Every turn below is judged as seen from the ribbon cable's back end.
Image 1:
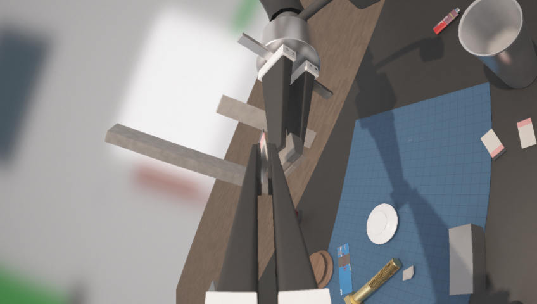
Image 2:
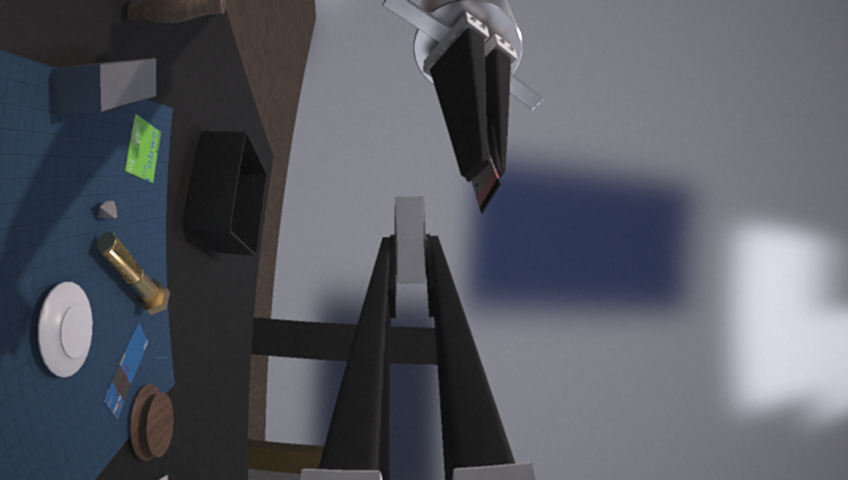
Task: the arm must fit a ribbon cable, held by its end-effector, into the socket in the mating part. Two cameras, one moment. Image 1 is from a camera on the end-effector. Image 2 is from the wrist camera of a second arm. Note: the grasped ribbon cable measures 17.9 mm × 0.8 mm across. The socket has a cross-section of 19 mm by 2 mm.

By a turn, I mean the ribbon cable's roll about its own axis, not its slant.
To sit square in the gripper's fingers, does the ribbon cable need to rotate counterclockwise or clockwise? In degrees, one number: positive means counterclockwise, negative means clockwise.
15
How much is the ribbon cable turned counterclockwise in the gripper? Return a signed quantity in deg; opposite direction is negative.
-15
